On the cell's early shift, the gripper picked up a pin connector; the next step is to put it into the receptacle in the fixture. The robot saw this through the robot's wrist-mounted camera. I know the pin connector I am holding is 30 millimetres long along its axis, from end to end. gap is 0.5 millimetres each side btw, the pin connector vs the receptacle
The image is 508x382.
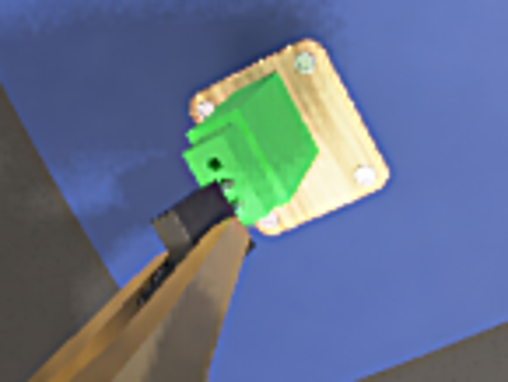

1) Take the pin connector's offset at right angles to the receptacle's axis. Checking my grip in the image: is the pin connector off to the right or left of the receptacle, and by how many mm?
Right, 4 mm
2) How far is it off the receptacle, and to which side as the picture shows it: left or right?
4 mm to the right
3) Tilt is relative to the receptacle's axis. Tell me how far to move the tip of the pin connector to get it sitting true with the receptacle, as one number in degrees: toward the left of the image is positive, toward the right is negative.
5.7°
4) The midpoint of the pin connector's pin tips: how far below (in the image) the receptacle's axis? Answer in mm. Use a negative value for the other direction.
+4
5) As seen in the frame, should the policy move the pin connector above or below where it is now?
Above
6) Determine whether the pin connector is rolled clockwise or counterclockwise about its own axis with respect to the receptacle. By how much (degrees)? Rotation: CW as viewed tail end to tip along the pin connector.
counterclockwise, 2.6 deg
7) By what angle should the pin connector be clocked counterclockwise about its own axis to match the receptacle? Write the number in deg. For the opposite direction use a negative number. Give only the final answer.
-2.6
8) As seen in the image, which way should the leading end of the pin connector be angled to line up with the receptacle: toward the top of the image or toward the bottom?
top
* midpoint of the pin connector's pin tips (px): [242, 203]
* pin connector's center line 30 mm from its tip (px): [183, 253]
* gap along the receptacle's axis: 1 mm
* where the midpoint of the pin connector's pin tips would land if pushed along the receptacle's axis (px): [243, 201]
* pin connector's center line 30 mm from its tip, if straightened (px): [199, 263]
